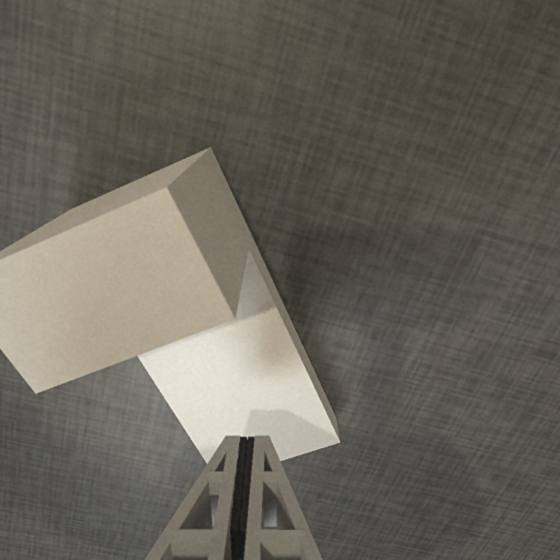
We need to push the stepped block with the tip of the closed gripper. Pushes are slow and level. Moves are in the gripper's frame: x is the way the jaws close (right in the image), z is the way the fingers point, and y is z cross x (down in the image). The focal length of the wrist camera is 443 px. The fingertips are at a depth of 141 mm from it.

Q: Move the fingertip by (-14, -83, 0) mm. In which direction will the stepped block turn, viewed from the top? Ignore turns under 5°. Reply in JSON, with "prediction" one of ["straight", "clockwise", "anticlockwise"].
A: {"prediction": "anticlockwise"}

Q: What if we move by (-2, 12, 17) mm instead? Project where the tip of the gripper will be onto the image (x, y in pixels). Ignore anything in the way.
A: (247, 440)

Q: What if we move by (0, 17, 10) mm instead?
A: (251, 466)
